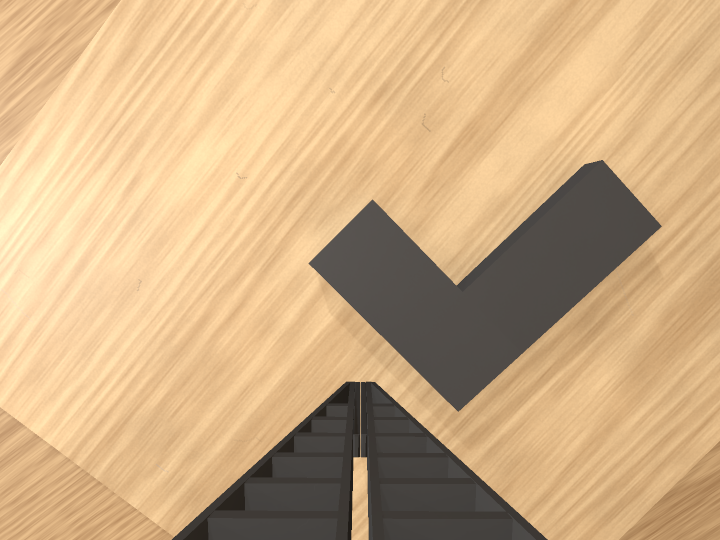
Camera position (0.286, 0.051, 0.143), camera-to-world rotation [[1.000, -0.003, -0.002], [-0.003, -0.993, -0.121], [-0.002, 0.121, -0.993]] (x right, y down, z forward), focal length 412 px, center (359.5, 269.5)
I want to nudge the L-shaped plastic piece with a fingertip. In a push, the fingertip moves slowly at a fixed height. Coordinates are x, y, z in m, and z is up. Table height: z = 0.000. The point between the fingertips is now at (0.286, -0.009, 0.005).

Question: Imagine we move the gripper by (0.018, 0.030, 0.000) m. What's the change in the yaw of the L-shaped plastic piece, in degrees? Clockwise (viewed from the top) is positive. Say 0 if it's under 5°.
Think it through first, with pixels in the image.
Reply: The push goes from (360, 390) to (412, 305).
In the image, it goes mostly up.
The center of mass is at (477, 284).
The push's line passes left of the center of mass.
Pushing up, left of the center of mass, turns it clockwise.
Answer: 9
